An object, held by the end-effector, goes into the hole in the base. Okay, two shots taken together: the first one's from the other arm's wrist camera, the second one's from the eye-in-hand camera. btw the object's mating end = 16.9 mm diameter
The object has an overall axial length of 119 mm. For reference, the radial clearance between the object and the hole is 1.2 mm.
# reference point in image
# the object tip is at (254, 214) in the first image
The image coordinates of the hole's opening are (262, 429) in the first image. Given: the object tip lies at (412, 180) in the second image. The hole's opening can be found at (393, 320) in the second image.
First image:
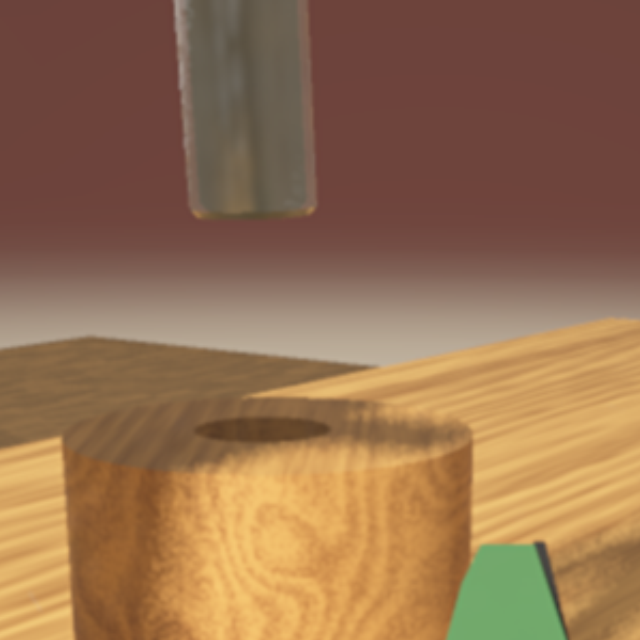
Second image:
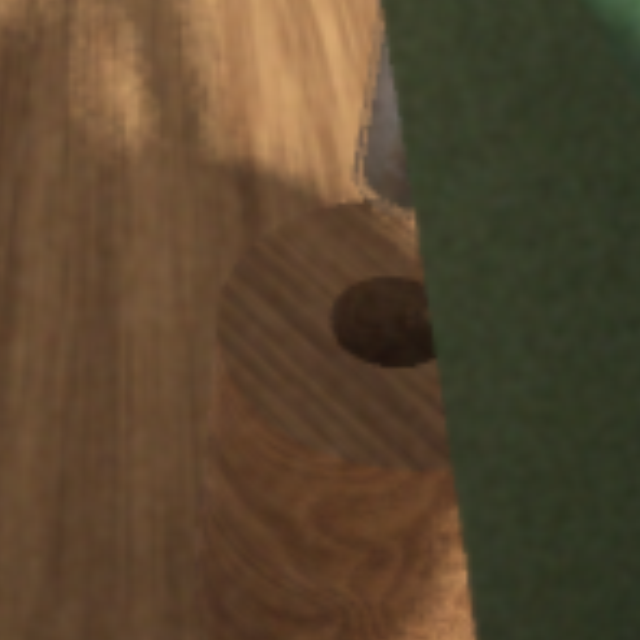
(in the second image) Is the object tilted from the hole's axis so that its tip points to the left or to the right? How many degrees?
left, 1°
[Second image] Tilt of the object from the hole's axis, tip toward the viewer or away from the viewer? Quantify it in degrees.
away, 3°
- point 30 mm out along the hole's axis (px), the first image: (257, 208)
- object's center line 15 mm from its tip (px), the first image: (247, 97)
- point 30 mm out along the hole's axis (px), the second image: (421, 177)
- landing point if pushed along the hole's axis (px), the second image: (386, 319)
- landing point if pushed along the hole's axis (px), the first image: (259, 427)
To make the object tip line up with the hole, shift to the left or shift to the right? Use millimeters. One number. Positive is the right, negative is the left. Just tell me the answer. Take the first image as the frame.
0.5
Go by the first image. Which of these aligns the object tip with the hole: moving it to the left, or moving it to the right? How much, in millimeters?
right, 0.5 mm
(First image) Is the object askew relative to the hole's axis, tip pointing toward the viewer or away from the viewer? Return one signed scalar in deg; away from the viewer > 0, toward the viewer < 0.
2
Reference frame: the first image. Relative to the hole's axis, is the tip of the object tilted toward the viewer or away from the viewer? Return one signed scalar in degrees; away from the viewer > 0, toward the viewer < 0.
2
